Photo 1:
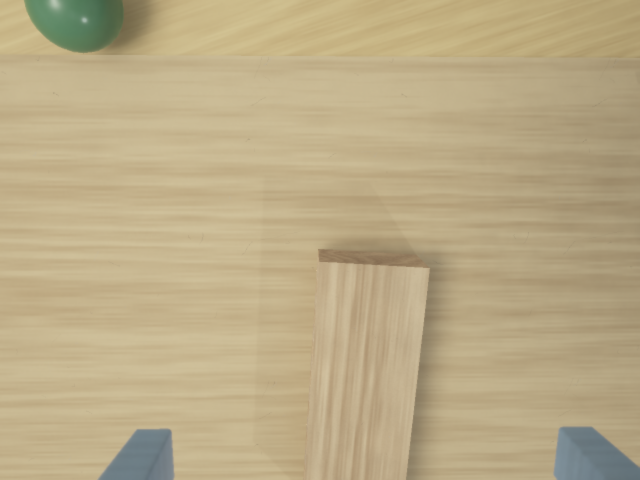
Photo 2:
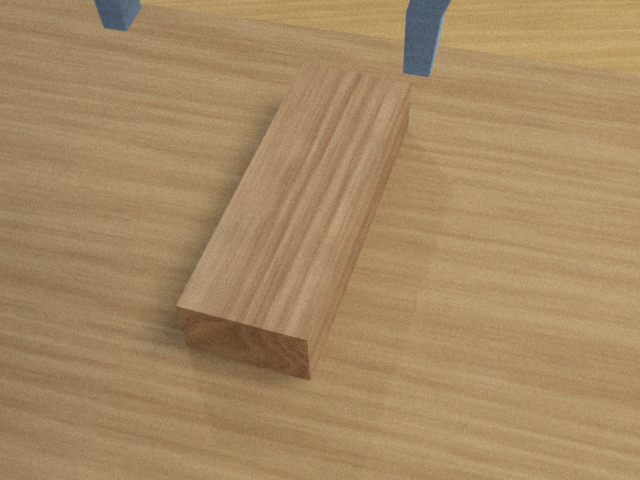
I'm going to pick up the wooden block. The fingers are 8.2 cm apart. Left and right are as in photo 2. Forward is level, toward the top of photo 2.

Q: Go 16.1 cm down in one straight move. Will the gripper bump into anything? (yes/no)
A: yes
